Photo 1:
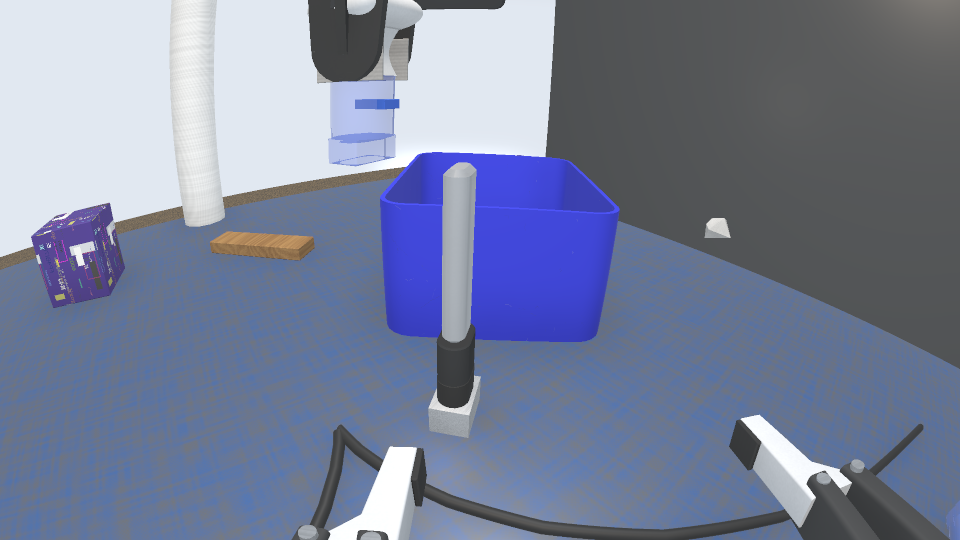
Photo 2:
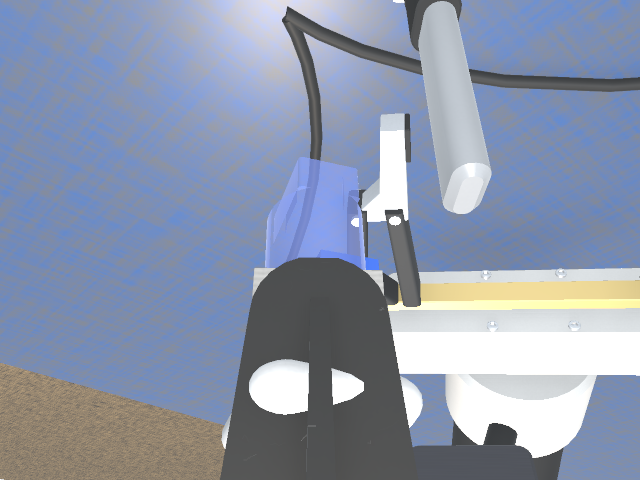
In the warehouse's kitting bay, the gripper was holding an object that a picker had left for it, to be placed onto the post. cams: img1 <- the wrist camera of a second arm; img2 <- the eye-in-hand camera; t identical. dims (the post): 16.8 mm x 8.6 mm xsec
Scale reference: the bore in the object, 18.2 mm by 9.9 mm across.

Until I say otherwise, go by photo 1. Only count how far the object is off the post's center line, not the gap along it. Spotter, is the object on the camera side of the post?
No
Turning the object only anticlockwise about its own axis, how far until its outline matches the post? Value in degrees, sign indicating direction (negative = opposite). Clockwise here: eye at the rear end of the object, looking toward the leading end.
15
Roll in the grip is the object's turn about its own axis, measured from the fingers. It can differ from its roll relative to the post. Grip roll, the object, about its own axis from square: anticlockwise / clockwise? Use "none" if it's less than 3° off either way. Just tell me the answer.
Clockwise
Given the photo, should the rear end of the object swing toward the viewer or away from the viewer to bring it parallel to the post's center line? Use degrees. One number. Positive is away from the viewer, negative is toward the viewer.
-1
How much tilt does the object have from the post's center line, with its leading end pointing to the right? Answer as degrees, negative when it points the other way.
-1
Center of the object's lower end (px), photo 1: (362, 160)
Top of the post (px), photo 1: (460, 165)
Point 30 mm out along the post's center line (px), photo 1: (463, 70)
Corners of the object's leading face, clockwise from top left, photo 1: (327, 163), (368, 154), (396, 157), (356, 166)
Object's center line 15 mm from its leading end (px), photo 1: (362, 115)
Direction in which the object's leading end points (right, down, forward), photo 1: [-0.06, 0.91, 0.41]
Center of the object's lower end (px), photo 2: (313, 193)
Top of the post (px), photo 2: (467, 196)
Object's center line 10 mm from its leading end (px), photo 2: (314, 230)
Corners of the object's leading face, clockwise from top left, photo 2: (299, 155), (358, 167), (326, 227), (273, 217)
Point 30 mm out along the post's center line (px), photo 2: (490, 318)
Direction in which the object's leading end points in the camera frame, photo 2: [-0.01, -0.80, 0.60]
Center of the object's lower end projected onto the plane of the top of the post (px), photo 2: (314, 192)
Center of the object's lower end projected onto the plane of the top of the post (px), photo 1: (363, 161)
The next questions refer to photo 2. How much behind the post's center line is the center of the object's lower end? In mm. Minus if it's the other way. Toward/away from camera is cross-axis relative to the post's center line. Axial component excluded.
-6.3
